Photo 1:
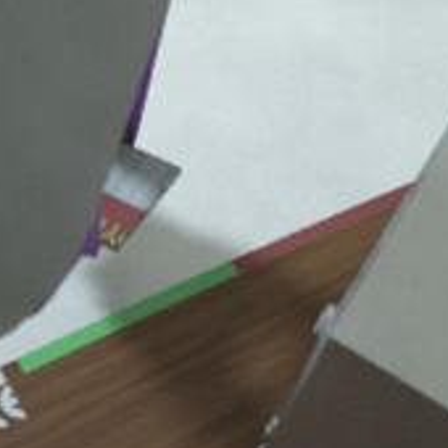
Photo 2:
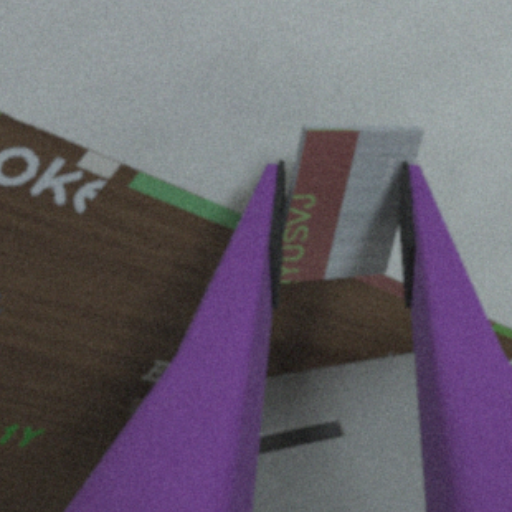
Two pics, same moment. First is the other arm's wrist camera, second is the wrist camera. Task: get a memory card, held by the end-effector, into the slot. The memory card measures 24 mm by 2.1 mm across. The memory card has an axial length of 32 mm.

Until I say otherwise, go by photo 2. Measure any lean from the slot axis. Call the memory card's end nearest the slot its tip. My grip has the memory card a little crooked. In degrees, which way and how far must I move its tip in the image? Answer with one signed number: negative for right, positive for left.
3°

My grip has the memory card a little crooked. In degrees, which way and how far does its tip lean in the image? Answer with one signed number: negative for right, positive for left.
-3°

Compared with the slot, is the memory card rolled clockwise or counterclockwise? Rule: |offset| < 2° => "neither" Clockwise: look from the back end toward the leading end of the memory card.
neither
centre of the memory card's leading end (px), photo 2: (329, 275)

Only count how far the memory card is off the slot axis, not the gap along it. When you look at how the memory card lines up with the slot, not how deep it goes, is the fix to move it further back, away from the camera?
No

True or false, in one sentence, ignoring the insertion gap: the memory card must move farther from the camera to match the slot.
False, it must not move farther from the camera.
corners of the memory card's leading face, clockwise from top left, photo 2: (269, 277), (381, 268), (385, 274), (273, 284)

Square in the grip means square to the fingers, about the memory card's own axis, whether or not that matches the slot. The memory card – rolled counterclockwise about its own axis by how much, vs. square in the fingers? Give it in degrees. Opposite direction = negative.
24
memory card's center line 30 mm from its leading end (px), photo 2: (363, 137)

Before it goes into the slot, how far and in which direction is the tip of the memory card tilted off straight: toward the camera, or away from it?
7° toward the camera

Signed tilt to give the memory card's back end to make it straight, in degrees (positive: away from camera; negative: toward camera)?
-7°
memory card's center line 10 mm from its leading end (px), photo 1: (108, 189)
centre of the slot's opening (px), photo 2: (285, 438)
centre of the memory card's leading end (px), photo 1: (150, 209)
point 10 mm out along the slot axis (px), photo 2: (295, 405)

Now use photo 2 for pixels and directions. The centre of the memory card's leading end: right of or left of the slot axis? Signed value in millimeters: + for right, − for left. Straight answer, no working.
-1

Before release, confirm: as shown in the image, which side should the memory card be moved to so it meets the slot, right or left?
Right
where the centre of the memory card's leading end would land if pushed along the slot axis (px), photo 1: (341, 318)
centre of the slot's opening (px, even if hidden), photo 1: (344, 313)
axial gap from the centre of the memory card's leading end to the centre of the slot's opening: 43 mm
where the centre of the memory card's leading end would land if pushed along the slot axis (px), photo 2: (281, 429)
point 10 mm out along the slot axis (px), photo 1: (299, 286)

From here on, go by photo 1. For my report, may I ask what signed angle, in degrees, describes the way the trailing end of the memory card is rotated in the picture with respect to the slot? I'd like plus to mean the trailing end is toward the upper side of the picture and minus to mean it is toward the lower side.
-3°

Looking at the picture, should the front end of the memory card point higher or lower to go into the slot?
lower

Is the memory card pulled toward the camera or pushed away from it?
pushed

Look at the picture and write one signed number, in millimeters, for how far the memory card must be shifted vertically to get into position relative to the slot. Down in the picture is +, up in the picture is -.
-1 mm

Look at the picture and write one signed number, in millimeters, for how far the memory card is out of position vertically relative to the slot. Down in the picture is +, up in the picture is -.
+1 mm
